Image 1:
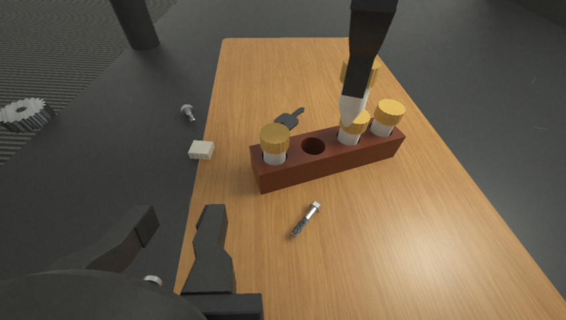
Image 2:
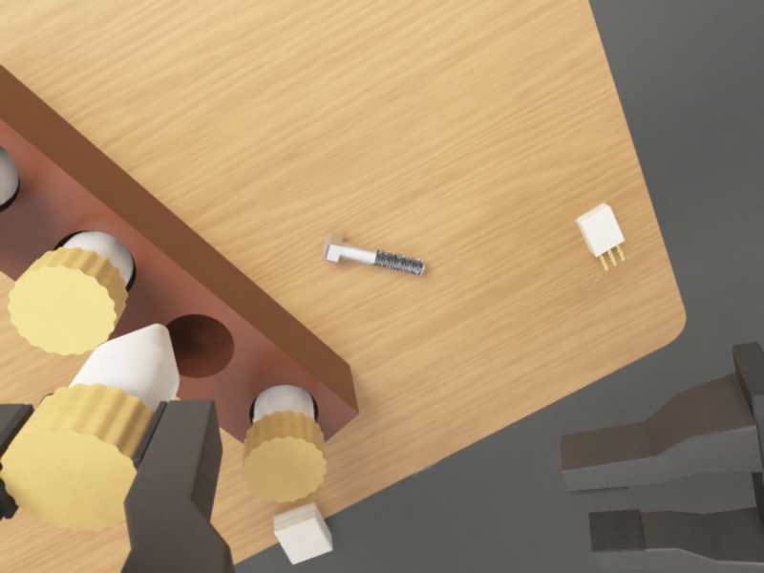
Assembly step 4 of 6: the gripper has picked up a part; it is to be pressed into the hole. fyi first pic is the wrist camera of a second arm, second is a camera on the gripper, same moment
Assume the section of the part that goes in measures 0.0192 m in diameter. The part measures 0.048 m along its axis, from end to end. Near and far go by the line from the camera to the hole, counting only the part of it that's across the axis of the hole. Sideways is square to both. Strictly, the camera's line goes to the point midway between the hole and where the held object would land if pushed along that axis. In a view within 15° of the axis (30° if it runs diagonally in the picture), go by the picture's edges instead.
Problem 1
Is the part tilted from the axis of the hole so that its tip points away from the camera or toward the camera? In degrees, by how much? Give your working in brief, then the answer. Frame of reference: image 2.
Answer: Tip at [158, 332]
30 mm back along its center line: [111, 414]
If it were straight, that would be at [130, 406]
The difference has a component of 13.0 px away from the camera
At about 4.22 px/mm, that's 13.0 / 4.22 = 3.1 mm
Its tail end leans asin(3.1 / 30) = 6° that way, so its tip points toward the camera
Answer: Toward, 6°

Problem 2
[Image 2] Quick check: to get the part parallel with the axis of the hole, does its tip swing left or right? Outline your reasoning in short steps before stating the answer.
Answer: Tip at [158, 332]
30 mm back along its center line: [111, 414]
If it were straight, that would be at [130, 406]
The difference has a component of 16.3 px left
At about 5.4 px/mm, that's 16.3 / 5.4 = 3.0 mm
Its tail end leans asin(3.0 / 30) = 6° that way, so its tip points right
Answer: Left

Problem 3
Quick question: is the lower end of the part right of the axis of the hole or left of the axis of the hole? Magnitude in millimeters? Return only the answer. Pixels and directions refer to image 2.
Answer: Left, 10.4 mm

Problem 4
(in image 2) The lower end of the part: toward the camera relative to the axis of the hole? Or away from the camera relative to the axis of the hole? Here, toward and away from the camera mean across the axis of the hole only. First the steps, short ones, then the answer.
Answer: Image 2: tip at [158, 332], hole at [196, 346]
Image 1: tip at [346, 125], hole at [313, 145]
Let g be the gap along the axis, d the offset away from image 2's camera, and s the offset to the right in image 2
s ≈ -10.4 mm
In image 2 it looks -1.6 mm out along the axis: 0.51 g + 0.86 d + 0.05 s = -1.6
In image 1 it looks 22.3 mm across the axis (right is positive): -0.86 d - 0.51 s = 22.3
Solving: g = 31.2 mm, d = -19.8 mm
Answer: Toward
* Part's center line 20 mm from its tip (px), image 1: [352, 102]
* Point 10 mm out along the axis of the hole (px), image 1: [314, 137]
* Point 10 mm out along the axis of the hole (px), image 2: [192, 364]
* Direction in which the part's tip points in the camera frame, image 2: [-0.02, -0.46, 0.89]
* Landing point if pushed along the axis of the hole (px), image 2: [177, 280]
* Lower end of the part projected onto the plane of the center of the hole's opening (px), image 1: [337, 151]
